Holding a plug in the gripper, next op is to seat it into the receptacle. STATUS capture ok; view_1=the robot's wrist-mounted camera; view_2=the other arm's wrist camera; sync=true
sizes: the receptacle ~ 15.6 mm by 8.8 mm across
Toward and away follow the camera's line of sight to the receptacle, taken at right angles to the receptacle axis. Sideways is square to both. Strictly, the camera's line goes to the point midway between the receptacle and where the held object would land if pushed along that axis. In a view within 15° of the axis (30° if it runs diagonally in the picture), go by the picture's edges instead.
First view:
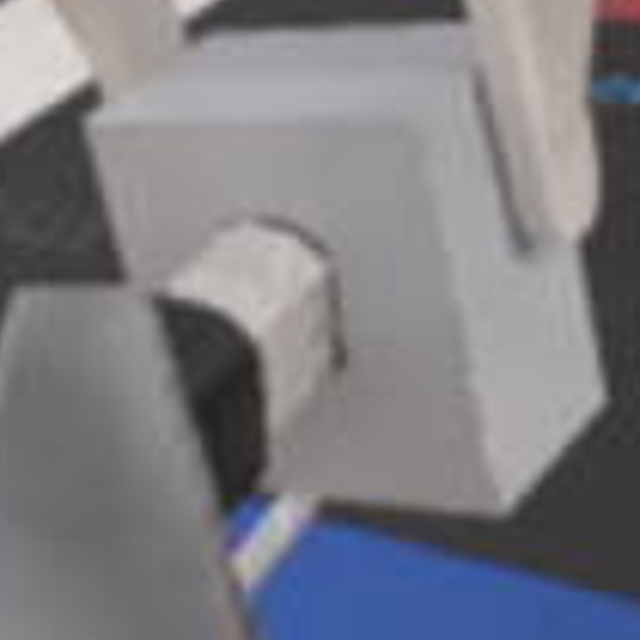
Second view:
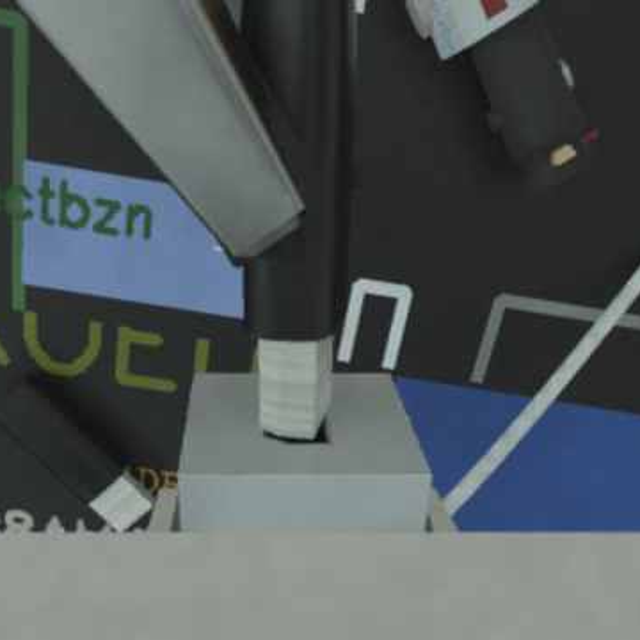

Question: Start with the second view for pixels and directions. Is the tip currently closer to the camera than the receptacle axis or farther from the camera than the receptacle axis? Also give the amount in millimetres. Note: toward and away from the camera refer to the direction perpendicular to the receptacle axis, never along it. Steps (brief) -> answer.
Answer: The second view: tip at (295,418), receptacle at (294,420)
The first view: tip at (288,305), receptacle at (292,303)
Let g be the gap along the axis, d the offset away from the second view's camera, and s the offset to the right in the second view
s ≈ 0.0 mm
In the second view it looks 0.4 mm out along the axis: 0.91 g + 0.41 d = 0.4
In the first view it looks -0.1 mm across the axis (down is positive): 0.78 d - 0.62 s = -0.1
Solving: g = 0.5 mm, d = -0.1 mm
So: closer, 0.1 mm

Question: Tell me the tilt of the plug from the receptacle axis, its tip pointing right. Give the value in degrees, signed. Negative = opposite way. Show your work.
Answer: Tip at (295,418)
50 mm back along its center line: (299,36)
If it were straight, that would be at (308,35)
The difference has a component of 8.6 px left
At about 8.25 px/mm, that's 8.6 / 8.25 = 1.0 mm
Its back end leans asin(1.0 / 50) = 1° that way, so its tip points right
So: +1

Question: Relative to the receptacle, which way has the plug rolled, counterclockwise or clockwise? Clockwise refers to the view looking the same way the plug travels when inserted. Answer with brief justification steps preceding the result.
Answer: Across its tip, its midline runs from (267,416) to (322,420)
Matched to the receptacle, that would run from (267,418) to (322,417)
So it's rolled about 14° clockwise
So: clockwise

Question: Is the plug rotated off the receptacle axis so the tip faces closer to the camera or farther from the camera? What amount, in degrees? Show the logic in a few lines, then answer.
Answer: If it were straight, the plug would be seen about 66° from end-on
It's seen about 68° from end-on
Its back end leans 68 - 66 = 2° farther from the camera, so its tip points closer to the camera
So: closer, 2°
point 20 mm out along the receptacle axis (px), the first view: (165,413)
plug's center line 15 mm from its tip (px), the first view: (199,393)
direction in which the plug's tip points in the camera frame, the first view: [0.52, -0.52, 0.68]
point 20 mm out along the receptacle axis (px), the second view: (299,290)
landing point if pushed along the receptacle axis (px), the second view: (295,420)
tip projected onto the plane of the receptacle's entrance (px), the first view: (291,303)
